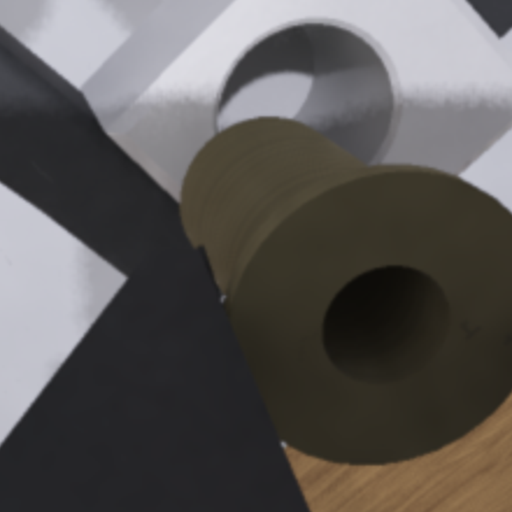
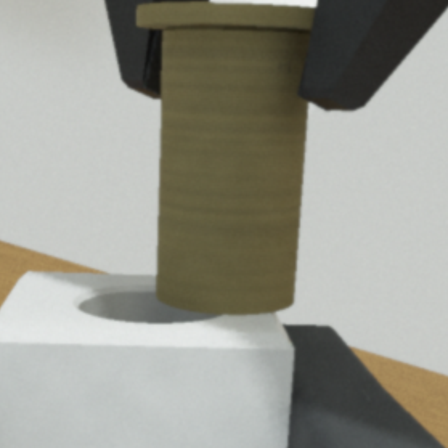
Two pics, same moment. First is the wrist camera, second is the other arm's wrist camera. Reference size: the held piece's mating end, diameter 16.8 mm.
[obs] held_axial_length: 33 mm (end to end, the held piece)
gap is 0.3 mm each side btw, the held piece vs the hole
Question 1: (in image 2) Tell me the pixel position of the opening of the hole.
(152, 303)
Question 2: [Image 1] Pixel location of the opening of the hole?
(307, 114)
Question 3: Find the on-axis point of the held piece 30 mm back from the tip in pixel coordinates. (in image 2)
(237, 36)
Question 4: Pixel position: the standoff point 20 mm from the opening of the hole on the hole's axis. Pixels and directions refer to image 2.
(156, 129)
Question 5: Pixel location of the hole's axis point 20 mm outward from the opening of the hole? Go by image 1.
(384, 163)
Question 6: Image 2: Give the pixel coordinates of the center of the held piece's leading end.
(224, 297)
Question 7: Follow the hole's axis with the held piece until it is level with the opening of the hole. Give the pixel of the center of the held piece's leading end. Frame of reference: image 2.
(224, 298)
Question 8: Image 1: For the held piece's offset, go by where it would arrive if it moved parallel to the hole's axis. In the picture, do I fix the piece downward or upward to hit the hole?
Fix it upward in the picture.
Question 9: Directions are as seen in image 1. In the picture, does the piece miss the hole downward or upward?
It misses downward in the picture.
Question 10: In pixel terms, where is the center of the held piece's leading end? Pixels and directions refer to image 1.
(262, 198)
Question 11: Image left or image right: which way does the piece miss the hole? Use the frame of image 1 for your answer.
Image left
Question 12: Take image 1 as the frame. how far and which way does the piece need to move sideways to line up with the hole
4 mm right
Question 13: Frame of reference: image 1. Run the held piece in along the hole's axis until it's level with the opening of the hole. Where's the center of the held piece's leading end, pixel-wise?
(261, 197)
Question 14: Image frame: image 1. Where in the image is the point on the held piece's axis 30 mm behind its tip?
(371, 310)
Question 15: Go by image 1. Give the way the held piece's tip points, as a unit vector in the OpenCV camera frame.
[-0.03, -0.33, 0.94]
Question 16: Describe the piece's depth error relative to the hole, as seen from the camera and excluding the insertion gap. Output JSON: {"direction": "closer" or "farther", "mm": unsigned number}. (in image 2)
{"direction": "farther", "mm": 4}
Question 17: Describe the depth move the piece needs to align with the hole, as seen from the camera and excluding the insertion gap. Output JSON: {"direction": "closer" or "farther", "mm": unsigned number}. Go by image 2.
{"direction": "closer", "mm": 4}
